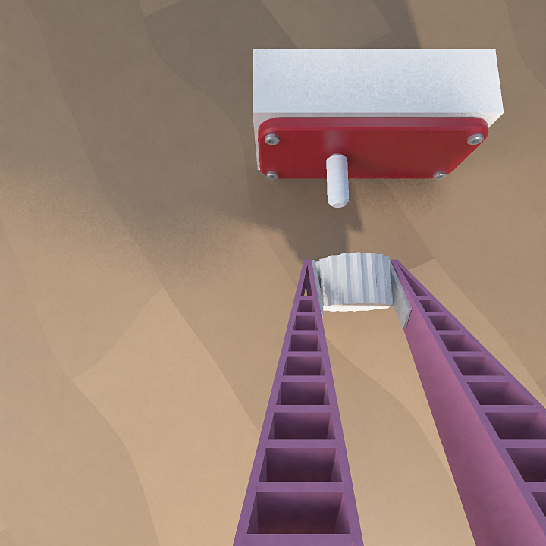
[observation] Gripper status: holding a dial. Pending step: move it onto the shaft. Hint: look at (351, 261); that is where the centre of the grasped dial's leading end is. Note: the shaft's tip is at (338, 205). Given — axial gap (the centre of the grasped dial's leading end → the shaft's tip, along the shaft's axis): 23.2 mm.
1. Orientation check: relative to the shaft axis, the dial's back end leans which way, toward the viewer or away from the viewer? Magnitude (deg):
1° toward
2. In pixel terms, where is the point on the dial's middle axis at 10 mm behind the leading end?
(353, 287)
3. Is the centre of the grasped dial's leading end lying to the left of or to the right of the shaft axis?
right
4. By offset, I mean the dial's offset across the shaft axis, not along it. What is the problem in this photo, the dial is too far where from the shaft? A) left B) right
B
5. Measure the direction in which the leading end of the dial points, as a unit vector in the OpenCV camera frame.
[-0.02, -0.98, 0.20]
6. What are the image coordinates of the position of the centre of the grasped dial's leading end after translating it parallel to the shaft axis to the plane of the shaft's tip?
(349, 203)
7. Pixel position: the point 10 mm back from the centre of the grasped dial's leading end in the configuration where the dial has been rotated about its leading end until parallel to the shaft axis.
(352, 287)
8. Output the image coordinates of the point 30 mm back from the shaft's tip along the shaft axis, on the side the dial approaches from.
(341, 279)
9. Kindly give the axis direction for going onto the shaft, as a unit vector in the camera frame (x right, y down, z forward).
[0.00, -0.98, 0.19]
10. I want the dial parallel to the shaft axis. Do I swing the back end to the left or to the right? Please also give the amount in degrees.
1° left
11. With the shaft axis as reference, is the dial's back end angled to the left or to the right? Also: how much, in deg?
1° right
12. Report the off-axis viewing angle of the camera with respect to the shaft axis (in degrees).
69
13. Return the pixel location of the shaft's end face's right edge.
(344, 205)
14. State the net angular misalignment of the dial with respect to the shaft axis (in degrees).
1
